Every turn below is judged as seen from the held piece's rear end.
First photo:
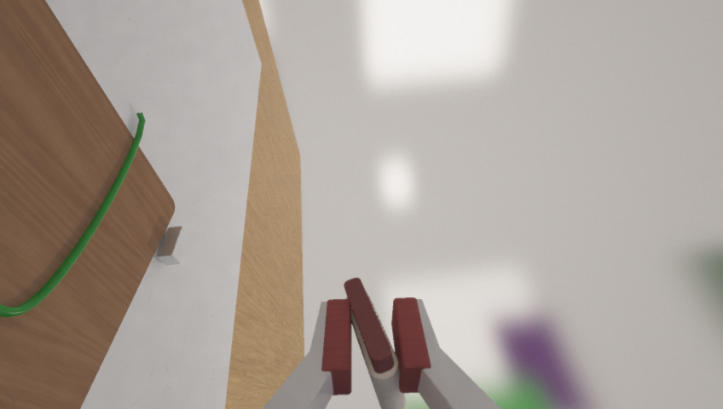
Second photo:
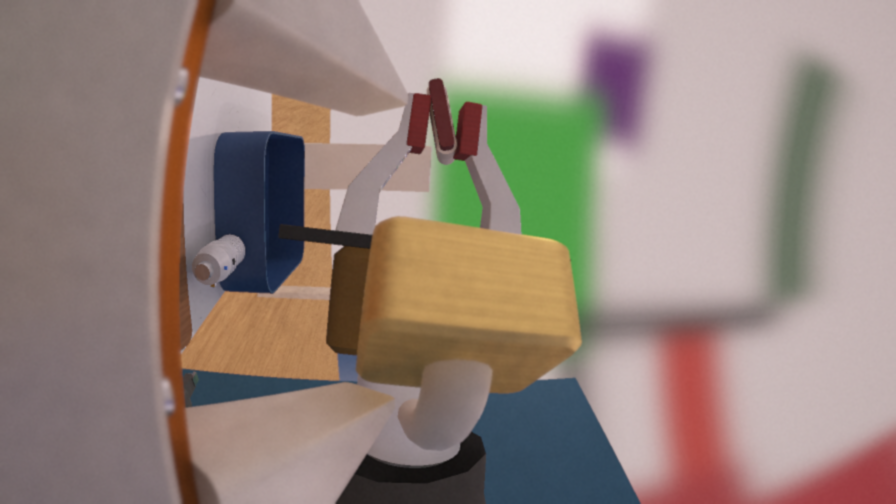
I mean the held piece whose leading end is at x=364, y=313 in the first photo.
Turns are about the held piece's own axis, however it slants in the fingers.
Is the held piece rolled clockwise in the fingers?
Yes

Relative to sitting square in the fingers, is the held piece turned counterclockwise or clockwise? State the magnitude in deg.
Clockwise, 17.0°

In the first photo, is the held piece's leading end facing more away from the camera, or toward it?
Toward

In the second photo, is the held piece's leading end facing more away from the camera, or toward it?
Toward
